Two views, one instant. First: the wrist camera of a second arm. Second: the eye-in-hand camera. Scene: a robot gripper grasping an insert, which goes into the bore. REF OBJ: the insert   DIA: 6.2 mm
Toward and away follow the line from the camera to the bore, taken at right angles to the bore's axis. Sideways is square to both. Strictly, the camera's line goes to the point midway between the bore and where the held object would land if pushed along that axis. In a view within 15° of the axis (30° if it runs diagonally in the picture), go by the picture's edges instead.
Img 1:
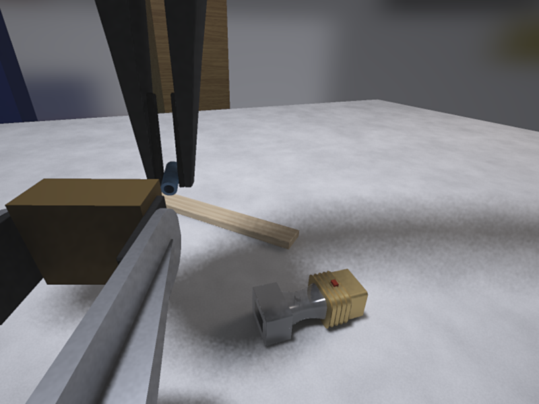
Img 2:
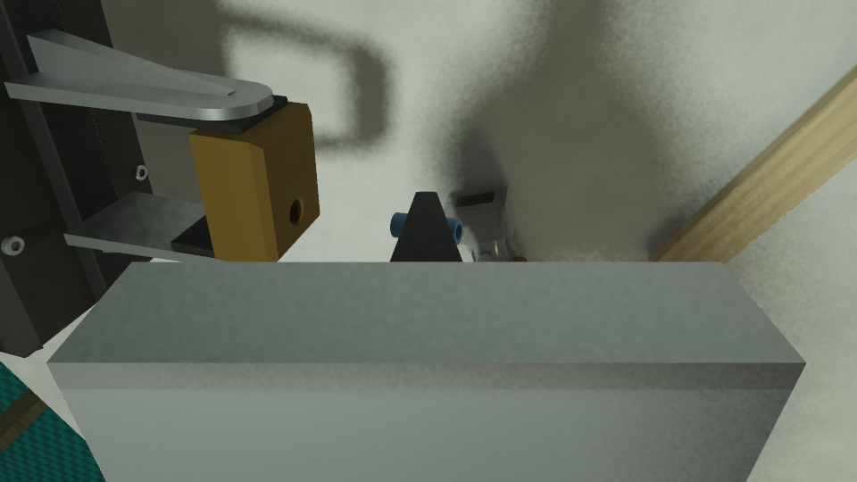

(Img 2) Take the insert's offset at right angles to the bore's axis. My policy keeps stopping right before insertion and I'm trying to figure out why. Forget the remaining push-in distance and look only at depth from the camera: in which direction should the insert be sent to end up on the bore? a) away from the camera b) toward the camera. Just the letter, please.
b
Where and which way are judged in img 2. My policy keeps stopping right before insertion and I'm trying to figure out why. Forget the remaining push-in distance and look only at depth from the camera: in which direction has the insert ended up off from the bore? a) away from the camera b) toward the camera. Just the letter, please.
a
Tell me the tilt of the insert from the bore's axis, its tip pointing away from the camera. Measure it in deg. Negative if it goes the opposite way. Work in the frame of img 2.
11
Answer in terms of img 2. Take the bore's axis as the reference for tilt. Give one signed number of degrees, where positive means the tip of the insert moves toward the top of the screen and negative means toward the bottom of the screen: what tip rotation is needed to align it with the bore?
3
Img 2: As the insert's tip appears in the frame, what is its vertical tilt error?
Tip tilted down
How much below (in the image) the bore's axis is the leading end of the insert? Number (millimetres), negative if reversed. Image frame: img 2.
-1
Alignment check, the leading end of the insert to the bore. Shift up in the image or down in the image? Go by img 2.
Down
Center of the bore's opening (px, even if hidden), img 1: (138, 212)
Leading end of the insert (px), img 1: (168, 189)
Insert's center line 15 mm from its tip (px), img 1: (173, 168)
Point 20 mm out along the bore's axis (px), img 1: (159, 182)
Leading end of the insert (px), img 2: (395, 225)
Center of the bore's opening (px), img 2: (296, 212)
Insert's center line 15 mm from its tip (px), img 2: (453, 231)
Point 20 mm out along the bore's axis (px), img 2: (374, 225)
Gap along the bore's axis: 24 mm
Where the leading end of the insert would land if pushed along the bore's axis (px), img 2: (306, 209)
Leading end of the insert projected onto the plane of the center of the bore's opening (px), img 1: (147, 225)
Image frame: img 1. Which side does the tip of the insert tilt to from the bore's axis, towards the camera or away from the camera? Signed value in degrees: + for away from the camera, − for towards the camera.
1
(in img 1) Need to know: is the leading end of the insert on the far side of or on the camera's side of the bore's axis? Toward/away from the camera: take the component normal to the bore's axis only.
Far side
